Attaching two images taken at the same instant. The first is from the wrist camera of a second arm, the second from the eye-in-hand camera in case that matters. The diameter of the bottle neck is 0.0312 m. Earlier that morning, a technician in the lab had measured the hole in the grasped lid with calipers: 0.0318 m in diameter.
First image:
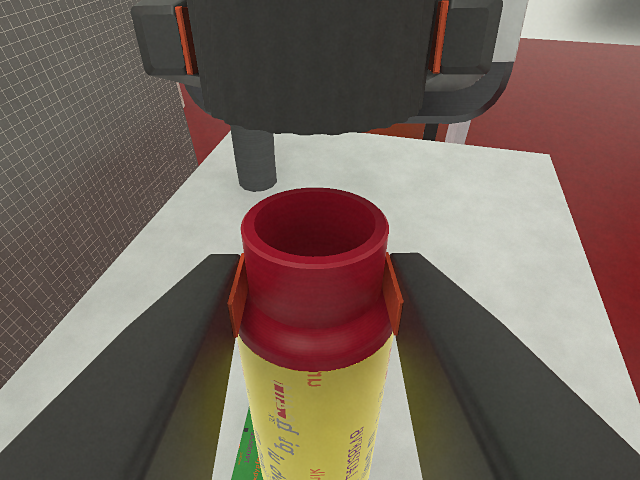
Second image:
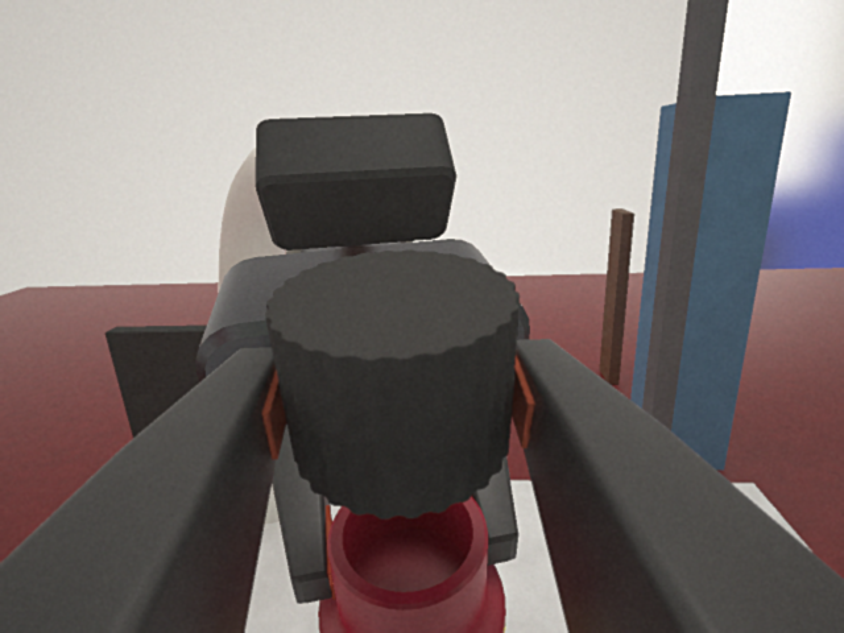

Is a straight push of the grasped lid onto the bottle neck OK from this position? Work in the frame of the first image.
Yes. It's lined up and straight, so push it straight on.
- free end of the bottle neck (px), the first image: (315, 219)
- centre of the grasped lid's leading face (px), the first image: (313, 99)
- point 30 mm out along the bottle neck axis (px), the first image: (314, 65)
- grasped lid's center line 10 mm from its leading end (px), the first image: (313, 33)
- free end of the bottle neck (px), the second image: (407, 529)
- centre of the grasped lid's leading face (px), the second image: (402, 431)
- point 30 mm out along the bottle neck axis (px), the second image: (399, 406)
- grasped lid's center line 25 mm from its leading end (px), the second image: (394, 300)
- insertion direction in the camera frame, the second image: [0.03, 0.89, 0.46]
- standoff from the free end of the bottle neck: 0.0246 m
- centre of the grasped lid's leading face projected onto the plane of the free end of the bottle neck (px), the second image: (408, 529)
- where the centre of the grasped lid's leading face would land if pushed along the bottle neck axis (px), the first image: (314, 219)
